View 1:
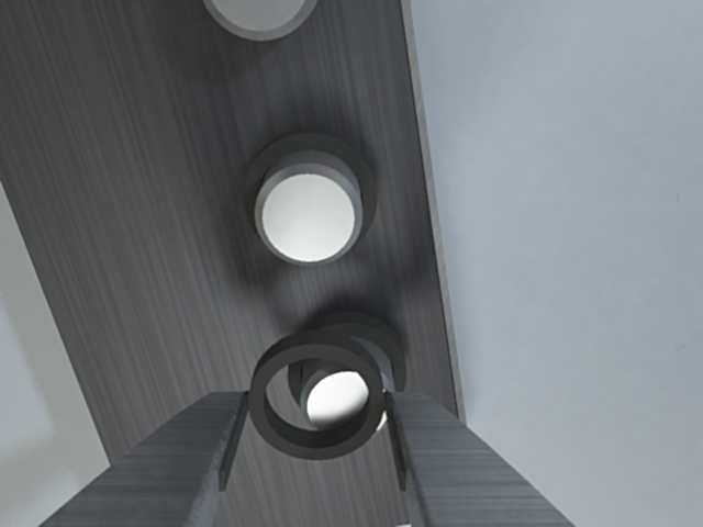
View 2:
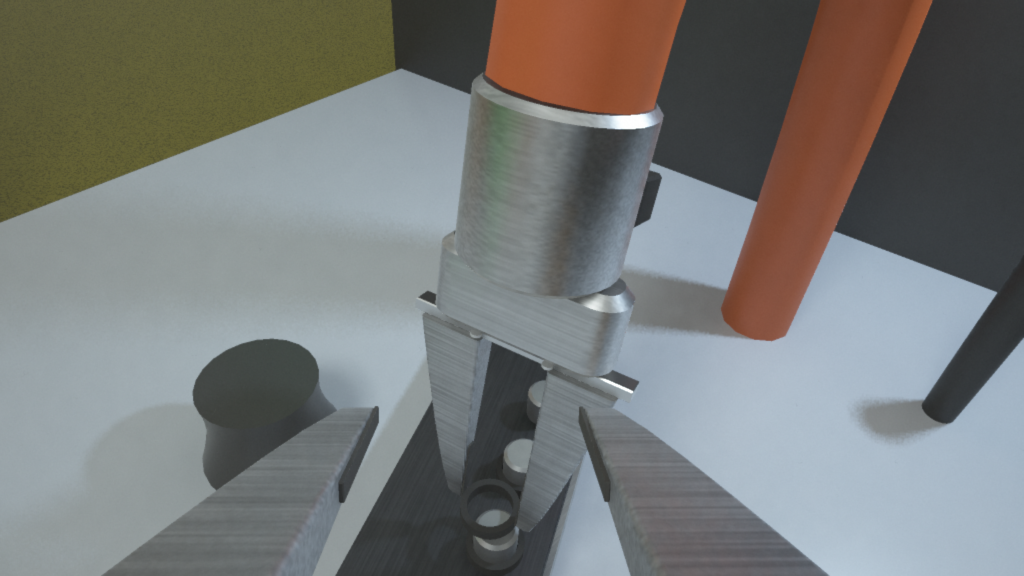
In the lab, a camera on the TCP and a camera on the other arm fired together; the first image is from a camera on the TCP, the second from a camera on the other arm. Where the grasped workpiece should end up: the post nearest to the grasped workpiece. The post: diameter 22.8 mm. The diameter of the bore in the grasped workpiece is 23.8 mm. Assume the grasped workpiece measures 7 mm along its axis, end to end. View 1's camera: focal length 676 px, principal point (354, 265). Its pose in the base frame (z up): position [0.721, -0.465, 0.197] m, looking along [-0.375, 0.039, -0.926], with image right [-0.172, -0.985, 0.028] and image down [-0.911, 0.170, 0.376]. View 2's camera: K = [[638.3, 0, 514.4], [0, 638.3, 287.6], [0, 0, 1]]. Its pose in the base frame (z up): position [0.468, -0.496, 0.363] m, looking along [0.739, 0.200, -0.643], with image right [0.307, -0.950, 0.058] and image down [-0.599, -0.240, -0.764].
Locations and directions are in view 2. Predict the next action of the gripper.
Shift the grasped workpiece 4.0 mm to the right and 8.2 mm nearer to the camera. Then guide it straight on.
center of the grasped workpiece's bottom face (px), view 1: (317, 387)
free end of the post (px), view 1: (348, 407)
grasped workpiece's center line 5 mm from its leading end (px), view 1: (316, 399)
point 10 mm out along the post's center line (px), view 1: (349, 433)
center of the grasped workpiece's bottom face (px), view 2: (489, 512)
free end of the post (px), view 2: (496, 527)
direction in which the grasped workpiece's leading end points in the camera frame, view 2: [-0.06, 0.76, 0.64]
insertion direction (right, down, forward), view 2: [-0.06, 0.76, 0.64]
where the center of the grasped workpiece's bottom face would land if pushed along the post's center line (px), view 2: (489, 512)
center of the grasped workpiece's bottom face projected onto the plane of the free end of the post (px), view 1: (317, 387)
